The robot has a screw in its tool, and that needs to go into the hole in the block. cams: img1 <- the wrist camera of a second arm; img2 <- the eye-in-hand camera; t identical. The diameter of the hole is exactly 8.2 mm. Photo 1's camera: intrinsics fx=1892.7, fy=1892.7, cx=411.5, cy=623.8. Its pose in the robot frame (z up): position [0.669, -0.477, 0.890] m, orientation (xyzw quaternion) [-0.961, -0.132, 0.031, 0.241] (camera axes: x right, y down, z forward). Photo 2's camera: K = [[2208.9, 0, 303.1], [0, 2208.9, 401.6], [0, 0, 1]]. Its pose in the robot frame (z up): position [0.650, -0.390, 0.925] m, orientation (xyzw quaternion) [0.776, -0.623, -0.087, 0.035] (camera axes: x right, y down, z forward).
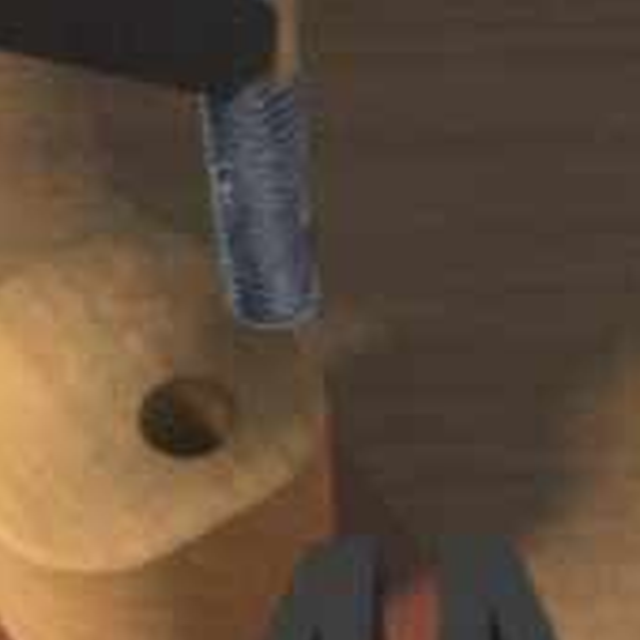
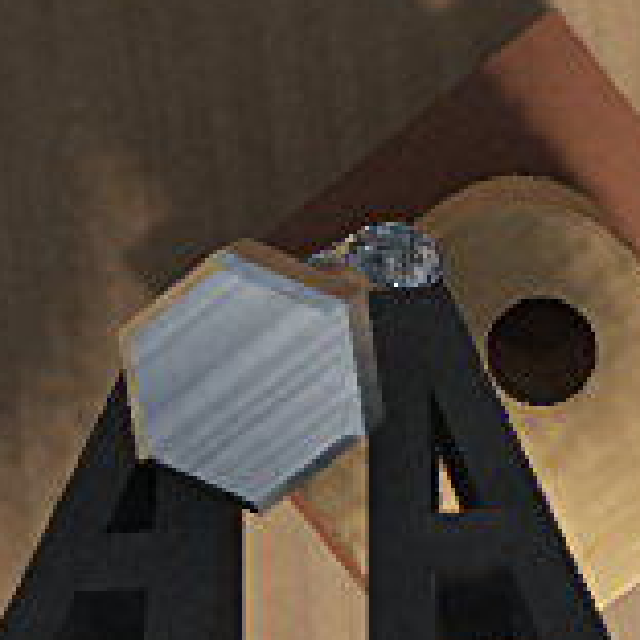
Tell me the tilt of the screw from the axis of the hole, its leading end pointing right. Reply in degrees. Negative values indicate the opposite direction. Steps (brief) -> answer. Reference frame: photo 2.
Leading end at (392, 273)
30 mm back along its center line: (307, 335)
If it were straight, that would be at (366, 327)
The difference has a component of 59.2 px left
At about 16.62 px/mm, that's 59.2 / 16.62 = 3.6 mm
Its rear end leans asin(3.6 / 30) = 7° that way, so its leading end points right
Answer: 7

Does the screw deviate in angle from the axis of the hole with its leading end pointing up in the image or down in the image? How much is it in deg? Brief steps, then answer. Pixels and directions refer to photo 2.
Leading end at (392, 273)
30 mm back along its center line: (307, 335)
If it were straight, that would be at (366, 327)
The difference has a component of 9.7 px down in the image
At about 16.52 px/mm, that's 9.7 / 16.52 = 0.6 mm
Its rear end leans asin(0.6 / 30) = 1° that way, so its leading end points up in the image
Answer: 1 degree up

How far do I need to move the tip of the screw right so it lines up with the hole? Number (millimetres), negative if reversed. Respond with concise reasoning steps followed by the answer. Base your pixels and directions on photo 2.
Leading end at (392, 273), hole at (541, 351)
Gap along the axis ≈ 1.8 mm
Pushed straight in, it lands at (393, 271)
Its miss has a component of 148.6 px left
Scale that way ≈ 13.54 px/mm
Offset = 148.6 / 13.54 = 11.0 mm
Answer: 11.0

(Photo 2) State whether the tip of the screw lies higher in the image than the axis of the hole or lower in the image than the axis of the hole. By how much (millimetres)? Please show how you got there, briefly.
Leading end at (392, 273), hole at (541, 351)
Gap along the axis ≈ 1.8 mm
Pushed straight in, it lands at (393, 271)
Its miss has a component of 78.9 px up in the image
Scale that way ≈ 13.42 px/mm
Offset = 78.9 / 13.42 = 5.9 mm
Answer: 5.9 mm higher
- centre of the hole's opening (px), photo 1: (187, 416)
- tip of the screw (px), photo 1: (271, 298)
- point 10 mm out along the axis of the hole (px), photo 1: (174, 342)
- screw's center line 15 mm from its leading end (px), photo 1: (258, 158)
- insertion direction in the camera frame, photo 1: [0.00, 0.47, 0.88]
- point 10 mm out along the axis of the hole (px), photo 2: (543, 372)
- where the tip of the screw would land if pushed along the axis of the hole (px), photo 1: (272, 311)
